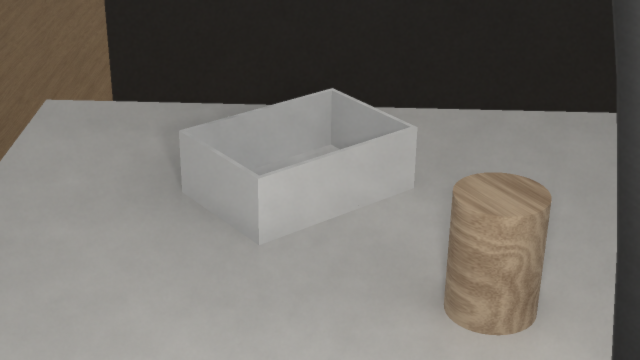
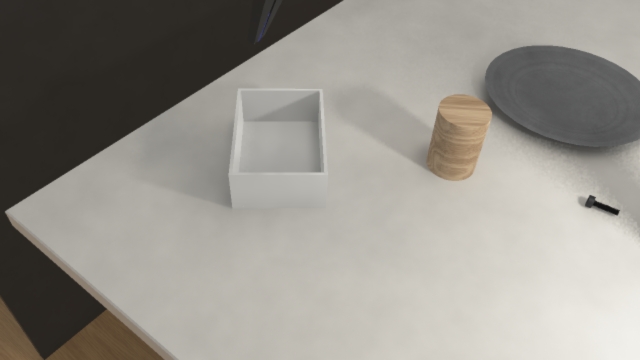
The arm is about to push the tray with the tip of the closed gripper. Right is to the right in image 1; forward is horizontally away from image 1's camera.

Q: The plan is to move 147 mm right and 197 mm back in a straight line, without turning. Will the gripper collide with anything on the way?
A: No.
